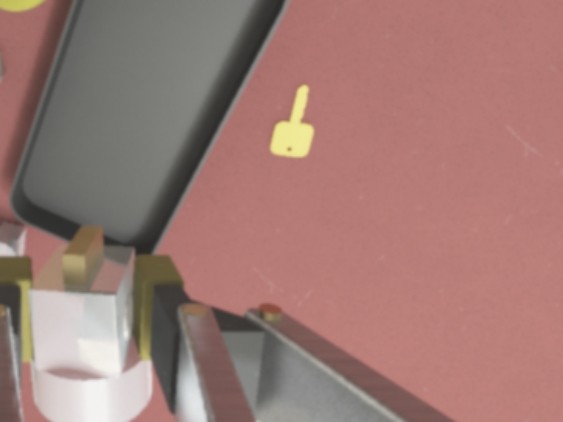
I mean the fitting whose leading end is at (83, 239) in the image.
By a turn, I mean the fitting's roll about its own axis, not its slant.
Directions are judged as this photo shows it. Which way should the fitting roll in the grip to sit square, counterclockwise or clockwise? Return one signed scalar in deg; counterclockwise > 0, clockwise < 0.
18
